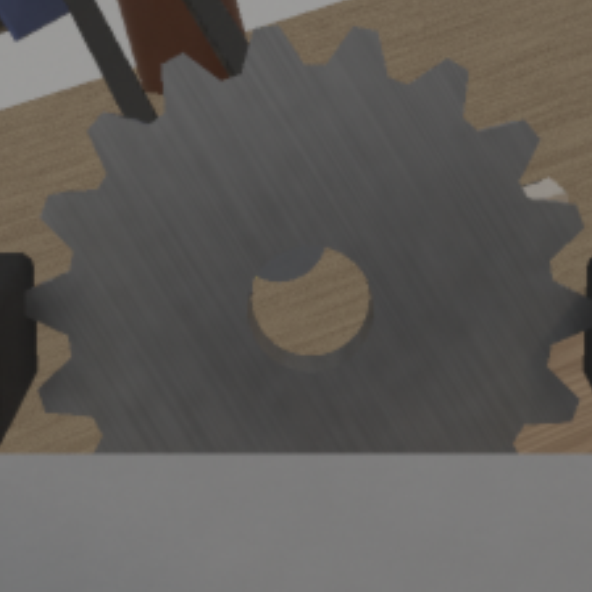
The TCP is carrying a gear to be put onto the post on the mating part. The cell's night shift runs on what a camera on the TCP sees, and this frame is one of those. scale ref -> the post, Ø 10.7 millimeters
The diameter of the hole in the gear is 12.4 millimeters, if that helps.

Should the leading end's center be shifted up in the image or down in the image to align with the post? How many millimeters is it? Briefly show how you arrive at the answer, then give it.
Leading end at (310, 297), post at (279, 234)
Gap along the axis ≈ 10.2 mm
Pushed straight on, it lands at (303, 288)
Its miss has a component of 54.6 px down in the image
Scale that way ≈ 8.97 px/mm
Offset = 54.6 / 8.97 = 6.1 mm
Final answer: up, 6.1 mm
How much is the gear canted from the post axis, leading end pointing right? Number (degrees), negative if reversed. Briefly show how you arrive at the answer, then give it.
Leading end at (310, 297)
10 mm back along its center line: (310, 306)
If it were straight, that would be at (317, 306)
The difference has a component of 7.4 px left
At about 10.09 px/mm, that's 7.4 / 10.09 = 0.7 mm
Its rear end leans asin(0.7 / 10) = 4° that way, so its leading end points right
Final answer: 4
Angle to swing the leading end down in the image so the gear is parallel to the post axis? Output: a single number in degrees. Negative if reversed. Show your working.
Leading end at (310, 297)
10 mm back along its center line: (310, 306)
If it were straight, that would be at (317, 306)
The difference has a component of 0.0 px down in the image
At about 10.09 px/mm, that's 0.0 / 10.09 = 0.0 mm
Its rear end leans asin(0.0 / 10) = 0° that way
Final answer: 0
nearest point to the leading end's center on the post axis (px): (284, 239)
